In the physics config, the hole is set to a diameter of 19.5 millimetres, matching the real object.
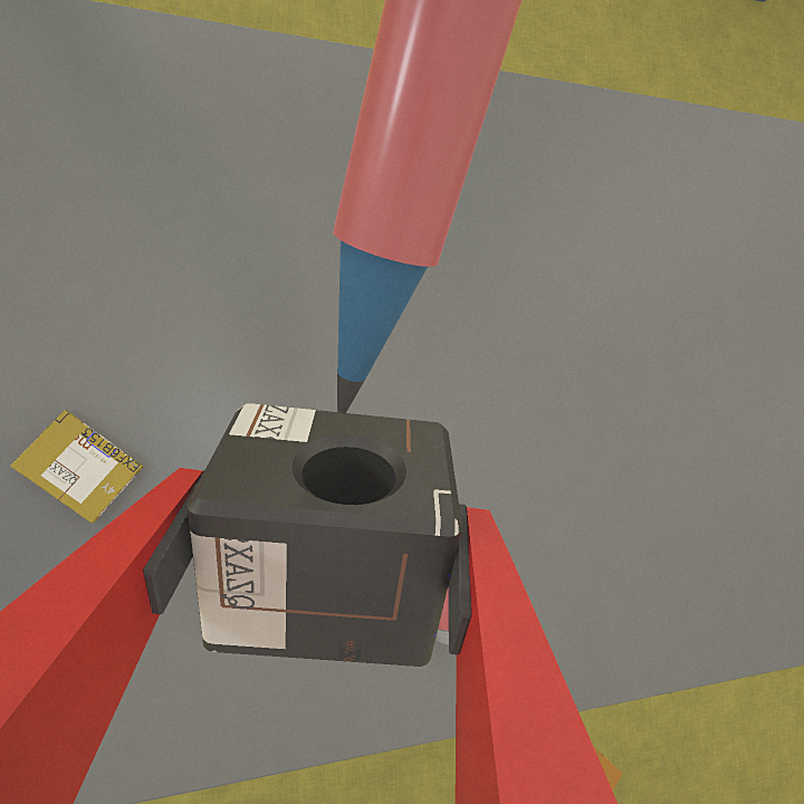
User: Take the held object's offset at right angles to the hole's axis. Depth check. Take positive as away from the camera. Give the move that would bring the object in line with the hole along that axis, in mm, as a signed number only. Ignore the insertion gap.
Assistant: -2.1

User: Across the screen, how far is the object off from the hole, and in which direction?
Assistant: 2.5 mm to the left

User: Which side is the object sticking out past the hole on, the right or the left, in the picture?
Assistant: left

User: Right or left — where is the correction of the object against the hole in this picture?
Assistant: Right

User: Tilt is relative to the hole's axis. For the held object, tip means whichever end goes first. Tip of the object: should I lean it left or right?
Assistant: Right.

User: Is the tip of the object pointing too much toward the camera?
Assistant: Yes

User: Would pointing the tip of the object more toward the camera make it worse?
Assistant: Yes

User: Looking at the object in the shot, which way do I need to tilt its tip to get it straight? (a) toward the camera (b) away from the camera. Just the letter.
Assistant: b
